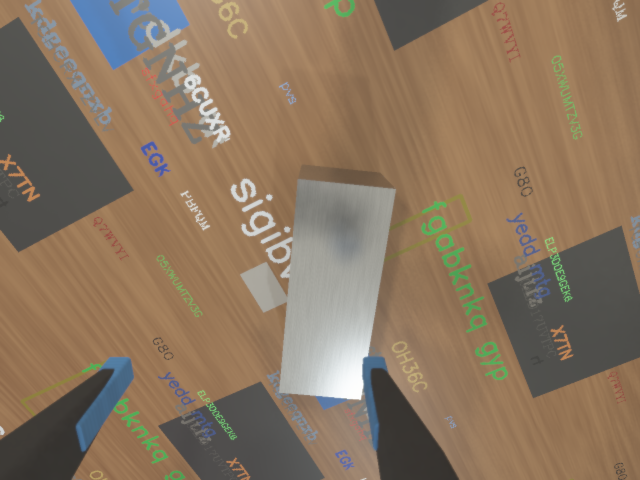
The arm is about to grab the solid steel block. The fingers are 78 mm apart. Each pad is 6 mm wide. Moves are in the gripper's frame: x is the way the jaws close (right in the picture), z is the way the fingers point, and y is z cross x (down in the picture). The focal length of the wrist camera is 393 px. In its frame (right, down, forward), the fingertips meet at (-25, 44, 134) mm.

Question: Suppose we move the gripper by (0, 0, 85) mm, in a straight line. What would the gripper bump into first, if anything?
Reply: The solid steel block

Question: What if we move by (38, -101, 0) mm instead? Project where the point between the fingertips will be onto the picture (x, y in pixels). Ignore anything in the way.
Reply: (374, 37)

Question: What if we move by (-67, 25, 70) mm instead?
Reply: (145, 324)
